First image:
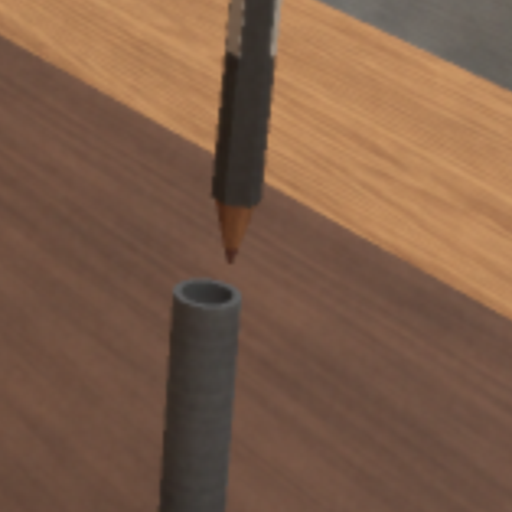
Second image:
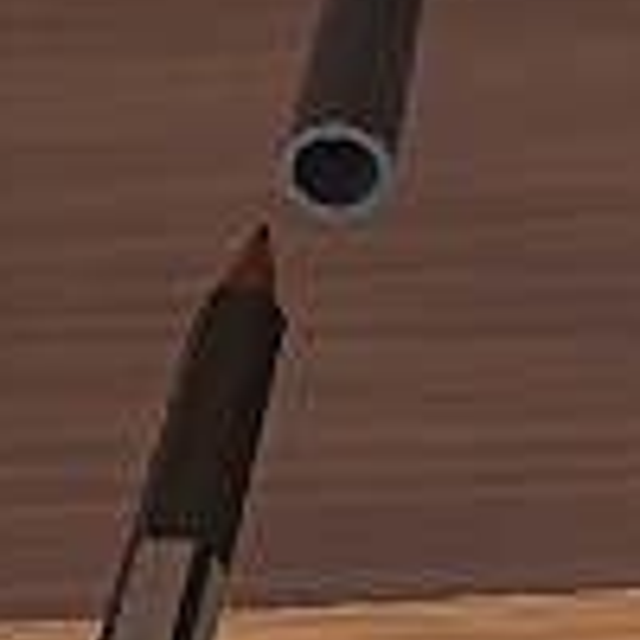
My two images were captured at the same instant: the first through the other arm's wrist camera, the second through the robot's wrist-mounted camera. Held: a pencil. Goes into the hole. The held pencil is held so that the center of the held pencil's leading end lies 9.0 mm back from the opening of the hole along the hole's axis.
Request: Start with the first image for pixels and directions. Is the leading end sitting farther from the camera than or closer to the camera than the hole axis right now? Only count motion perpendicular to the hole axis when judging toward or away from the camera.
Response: closer
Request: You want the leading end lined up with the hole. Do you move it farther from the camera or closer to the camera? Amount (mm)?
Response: 5 mm farther
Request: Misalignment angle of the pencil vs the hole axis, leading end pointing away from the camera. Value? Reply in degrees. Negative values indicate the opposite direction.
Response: -1
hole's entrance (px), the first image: (207, 293)
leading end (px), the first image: (229, 262)
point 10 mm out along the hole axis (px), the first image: (210, 244)
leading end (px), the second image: (264, 227)
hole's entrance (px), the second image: (336, 172)
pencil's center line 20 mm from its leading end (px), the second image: (225, 374)
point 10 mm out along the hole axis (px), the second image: (322, 232)
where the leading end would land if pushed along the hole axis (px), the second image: (279, 173)
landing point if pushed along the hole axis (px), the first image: (226, 307)
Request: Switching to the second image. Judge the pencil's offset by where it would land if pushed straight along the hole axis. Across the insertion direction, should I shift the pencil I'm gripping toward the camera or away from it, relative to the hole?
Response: I should shift it toward the camera.
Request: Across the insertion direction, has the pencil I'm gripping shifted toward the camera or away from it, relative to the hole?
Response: It has shifted away from the camera.
